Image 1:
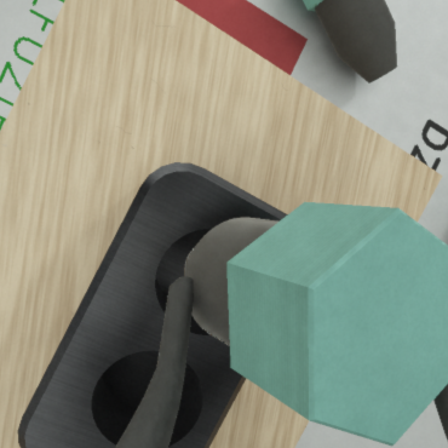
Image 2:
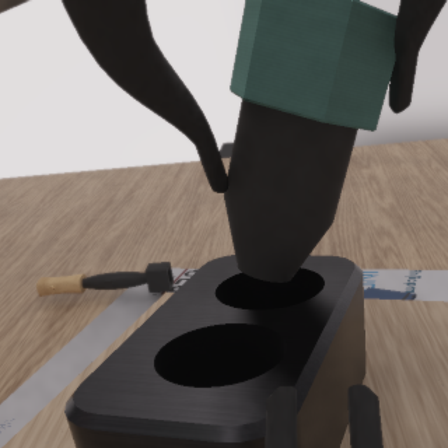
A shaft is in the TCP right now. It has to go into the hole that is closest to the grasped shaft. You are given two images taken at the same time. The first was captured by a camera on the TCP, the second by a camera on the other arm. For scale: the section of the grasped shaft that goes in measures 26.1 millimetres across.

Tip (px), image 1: [211, 268]
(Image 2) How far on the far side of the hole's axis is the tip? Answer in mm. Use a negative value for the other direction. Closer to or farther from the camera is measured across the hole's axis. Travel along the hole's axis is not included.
3.8
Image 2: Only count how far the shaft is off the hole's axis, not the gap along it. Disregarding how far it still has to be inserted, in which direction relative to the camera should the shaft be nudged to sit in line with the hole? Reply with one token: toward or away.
toward
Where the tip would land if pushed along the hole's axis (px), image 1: [210, 267]
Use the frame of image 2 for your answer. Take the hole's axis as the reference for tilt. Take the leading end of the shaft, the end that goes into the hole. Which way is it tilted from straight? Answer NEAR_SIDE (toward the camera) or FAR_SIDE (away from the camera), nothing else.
NEAR_SIDE
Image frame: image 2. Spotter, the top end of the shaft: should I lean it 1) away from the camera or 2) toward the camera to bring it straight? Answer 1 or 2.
2
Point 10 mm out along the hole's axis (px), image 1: [216, 292]
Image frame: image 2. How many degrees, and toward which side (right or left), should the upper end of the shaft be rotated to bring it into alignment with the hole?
19° to the left
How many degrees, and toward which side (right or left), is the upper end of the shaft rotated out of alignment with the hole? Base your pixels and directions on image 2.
19° to the right
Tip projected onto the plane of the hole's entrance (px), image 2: [265, 281]
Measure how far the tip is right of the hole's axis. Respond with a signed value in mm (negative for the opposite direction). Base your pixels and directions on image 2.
-0.9
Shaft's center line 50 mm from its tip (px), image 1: [353, 318]
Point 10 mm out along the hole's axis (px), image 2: [265, 246]
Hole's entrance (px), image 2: [269, 286]
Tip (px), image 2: [264, 272]
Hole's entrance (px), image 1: [211, 283]
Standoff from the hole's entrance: 2.3 mm
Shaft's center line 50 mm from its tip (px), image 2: [315, 47]
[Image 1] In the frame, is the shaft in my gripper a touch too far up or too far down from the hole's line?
up
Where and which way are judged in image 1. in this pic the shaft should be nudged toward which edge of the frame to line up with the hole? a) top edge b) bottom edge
b
